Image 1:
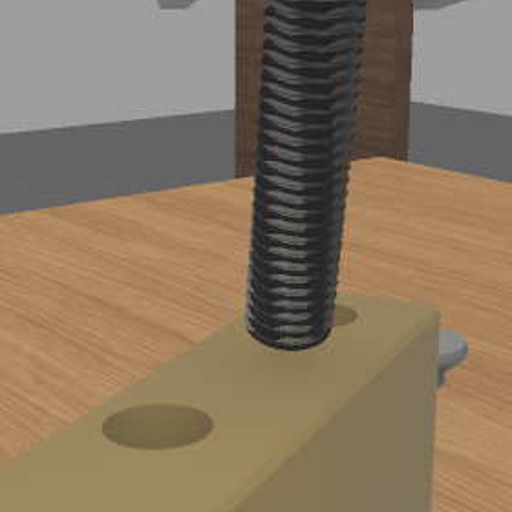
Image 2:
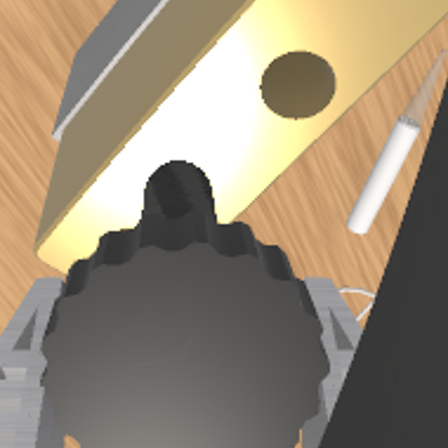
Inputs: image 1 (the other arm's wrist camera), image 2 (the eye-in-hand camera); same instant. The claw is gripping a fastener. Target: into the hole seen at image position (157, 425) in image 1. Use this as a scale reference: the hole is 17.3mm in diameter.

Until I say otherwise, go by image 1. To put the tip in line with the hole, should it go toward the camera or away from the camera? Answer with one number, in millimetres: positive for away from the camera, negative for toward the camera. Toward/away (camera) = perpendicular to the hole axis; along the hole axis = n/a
-29.1
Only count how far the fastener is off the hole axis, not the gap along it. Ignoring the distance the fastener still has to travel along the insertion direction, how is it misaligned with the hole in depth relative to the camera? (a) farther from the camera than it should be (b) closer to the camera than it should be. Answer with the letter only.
a
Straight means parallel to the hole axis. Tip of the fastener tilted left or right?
Left
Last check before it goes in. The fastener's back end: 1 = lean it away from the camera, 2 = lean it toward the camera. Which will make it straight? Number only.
1
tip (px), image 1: (288, 326)
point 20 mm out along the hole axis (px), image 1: (155, 302)
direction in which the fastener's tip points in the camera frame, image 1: [-0.07, 0.85, 0.52]
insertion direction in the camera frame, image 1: [-0.01, 0.97, 0.26]
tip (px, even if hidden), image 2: (178, 191)
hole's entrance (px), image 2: (298, 85)
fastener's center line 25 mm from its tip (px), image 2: (179, 227)
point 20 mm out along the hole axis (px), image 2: (311, 129)
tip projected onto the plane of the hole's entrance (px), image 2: (178, 177)
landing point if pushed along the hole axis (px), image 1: (287, 358)
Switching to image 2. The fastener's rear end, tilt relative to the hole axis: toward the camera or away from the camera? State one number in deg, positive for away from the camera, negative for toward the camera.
-16
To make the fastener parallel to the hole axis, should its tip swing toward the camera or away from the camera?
toward
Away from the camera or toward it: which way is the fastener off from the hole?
away
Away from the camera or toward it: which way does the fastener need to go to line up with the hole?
toward
